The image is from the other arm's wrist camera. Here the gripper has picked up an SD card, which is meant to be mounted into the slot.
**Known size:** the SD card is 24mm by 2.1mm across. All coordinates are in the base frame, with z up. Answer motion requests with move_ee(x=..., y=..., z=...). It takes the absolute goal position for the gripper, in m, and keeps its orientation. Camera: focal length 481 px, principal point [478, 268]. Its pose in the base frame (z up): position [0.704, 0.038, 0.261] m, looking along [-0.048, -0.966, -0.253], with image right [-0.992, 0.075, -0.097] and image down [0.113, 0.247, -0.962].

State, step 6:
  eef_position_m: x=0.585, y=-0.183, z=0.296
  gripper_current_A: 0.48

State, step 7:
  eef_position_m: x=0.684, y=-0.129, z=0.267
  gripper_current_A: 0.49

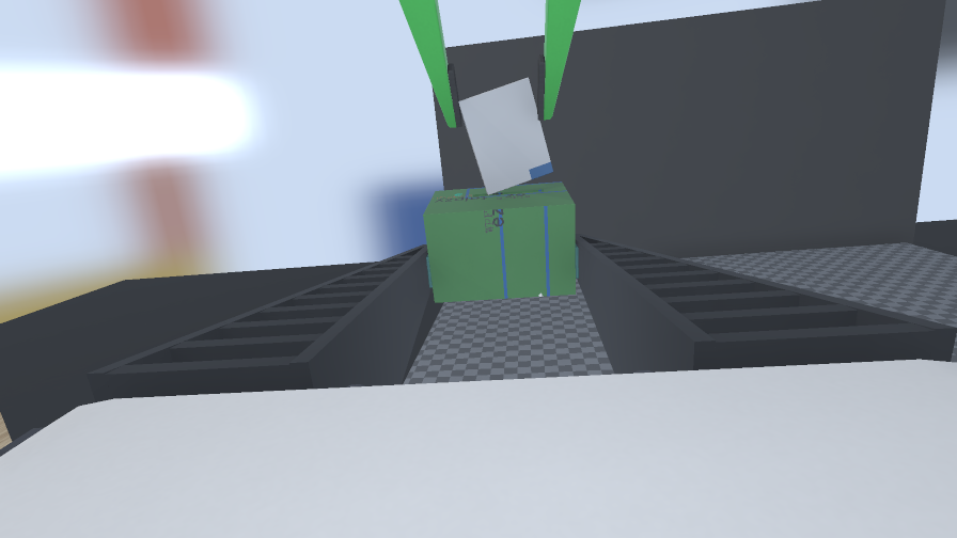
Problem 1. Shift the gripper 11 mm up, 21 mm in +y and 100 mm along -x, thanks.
move_ee(x=0.584, y=-0.108, z=0.278)
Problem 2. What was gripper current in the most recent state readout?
0.49 A
